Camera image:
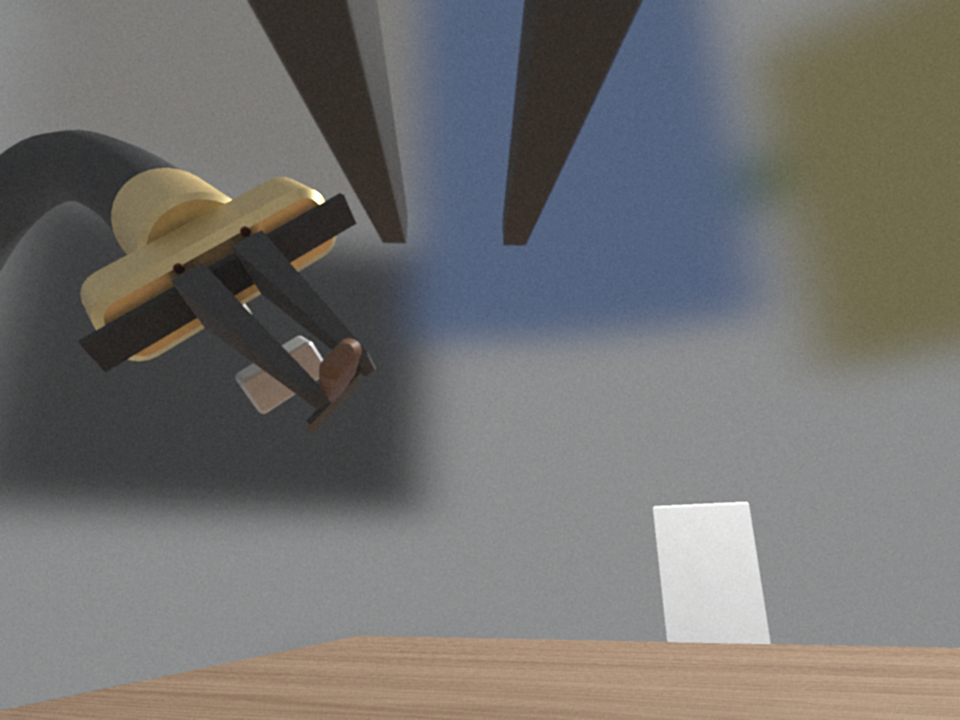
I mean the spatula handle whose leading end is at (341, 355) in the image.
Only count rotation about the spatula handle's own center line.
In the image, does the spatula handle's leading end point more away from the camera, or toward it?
toward
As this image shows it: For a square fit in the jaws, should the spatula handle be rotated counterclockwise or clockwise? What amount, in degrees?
clockwise, 11°
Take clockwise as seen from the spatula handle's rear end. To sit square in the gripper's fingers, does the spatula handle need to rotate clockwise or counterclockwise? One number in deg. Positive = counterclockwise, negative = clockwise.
11
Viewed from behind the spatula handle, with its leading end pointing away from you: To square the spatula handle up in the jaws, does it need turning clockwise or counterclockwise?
counterclockwise
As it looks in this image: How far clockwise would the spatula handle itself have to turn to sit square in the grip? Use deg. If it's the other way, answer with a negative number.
11
